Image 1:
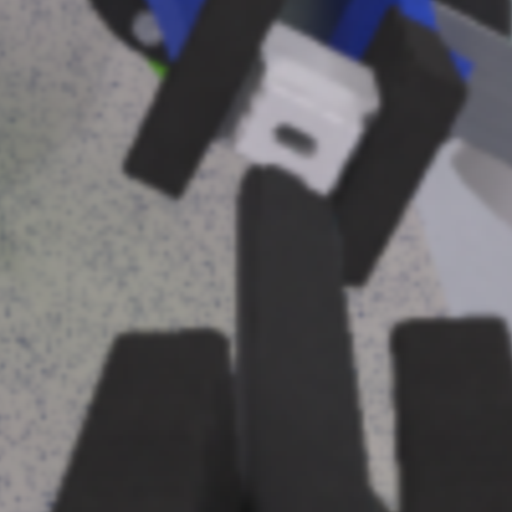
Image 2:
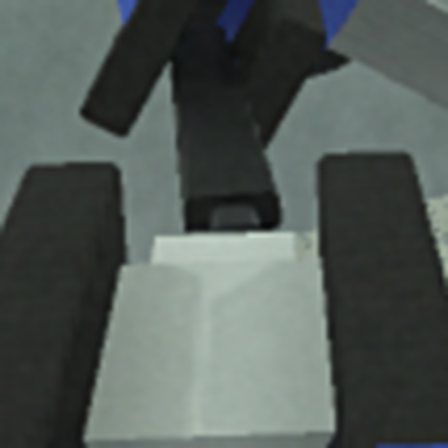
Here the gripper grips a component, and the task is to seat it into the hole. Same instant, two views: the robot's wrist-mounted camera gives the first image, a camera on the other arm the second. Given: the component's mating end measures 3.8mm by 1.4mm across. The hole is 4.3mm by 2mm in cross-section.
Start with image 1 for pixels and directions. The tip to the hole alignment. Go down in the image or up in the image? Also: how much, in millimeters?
0.8 mm up
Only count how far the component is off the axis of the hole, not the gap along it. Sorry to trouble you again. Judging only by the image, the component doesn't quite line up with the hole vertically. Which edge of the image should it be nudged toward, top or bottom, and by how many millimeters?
Top, 0.8 mm
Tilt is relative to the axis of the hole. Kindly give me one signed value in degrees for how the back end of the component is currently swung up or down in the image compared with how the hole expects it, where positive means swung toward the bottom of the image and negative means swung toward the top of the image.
+8°
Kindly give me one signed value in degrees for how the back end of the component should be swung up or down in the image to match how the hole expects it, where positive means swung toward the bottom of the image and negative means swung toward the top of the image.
-8°
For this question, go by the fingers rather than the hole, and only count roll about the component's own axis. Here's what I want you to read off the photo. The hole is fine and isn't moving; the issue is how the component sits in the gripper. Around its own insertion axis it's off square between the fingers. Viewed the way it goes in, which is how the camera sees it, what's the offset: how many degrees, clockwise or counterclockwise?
31 degrees clockwise
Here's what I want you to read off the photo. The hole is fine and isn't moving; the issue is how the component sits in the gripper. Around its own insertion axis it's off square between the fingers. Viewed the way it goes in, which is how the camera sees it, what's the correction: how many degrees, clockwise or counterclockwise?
31 degrees counterclockwise
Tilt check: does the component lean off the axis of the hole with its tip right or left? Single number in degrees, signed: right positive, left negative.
-2
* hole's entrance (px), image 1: [295, 141]
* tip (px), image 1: [284, 176]
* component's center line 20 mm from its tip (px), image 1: [291, 280]
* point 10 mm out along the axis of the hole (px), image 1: [295, 167]
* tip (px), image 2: [236, 232]
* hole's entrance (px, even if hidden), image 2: [227, 278]
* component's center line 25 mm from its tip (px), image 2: [218, 145]
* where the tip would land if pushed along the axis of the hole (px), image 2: [233, 293]
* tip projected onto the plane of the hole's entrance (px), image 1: [285, 150]
